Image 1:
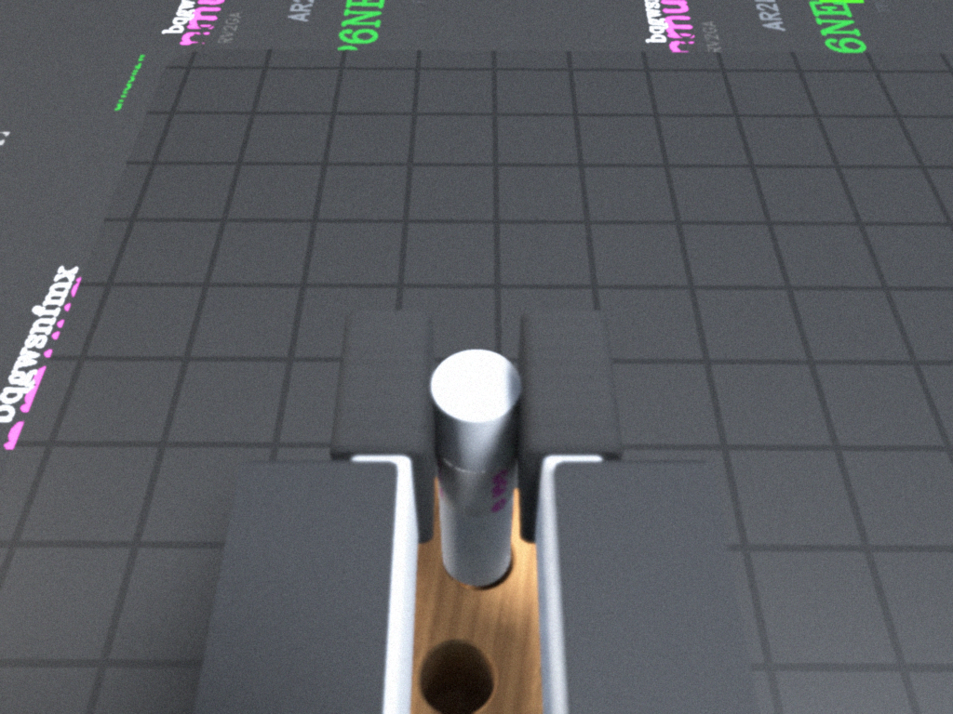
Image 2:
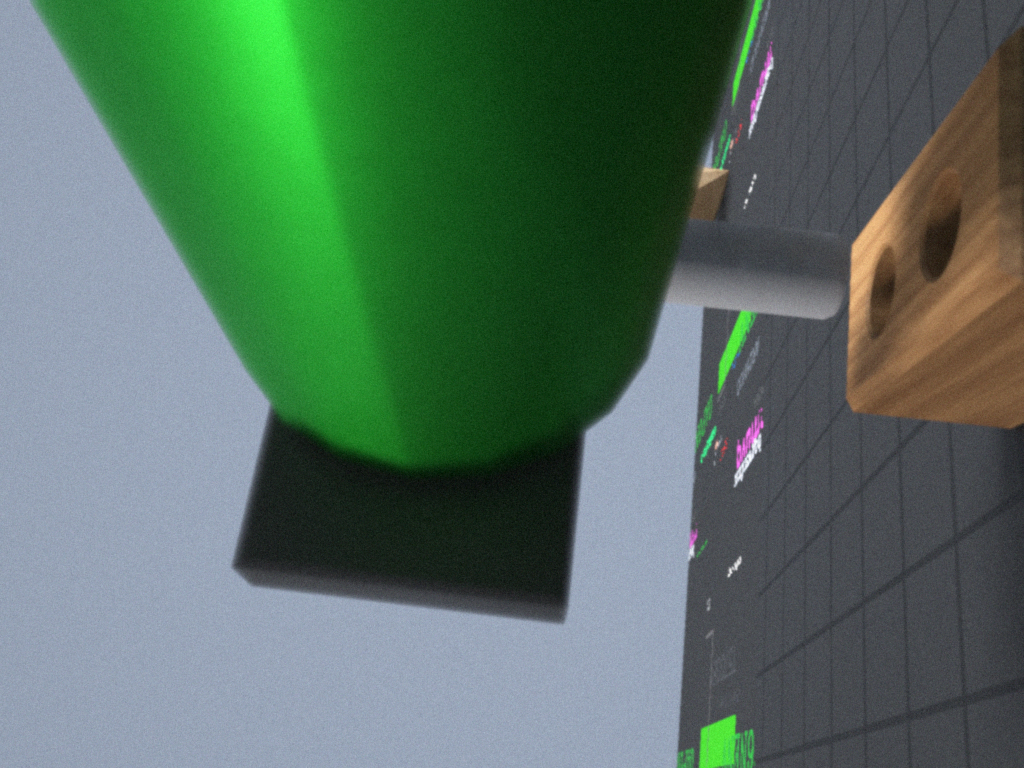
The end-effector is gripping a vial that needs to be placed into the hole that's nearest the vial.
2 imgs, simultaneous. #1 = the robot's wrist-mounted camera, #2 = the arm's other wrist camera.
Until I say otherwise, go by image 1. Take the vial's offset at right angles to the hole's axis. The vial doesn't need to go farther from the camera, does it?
Yes, it does.
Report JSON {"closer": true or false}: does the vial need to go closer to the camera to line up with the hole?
{"closer": false}
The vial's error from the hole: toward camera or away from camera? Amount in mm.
Toward camera, 3.2 mm.
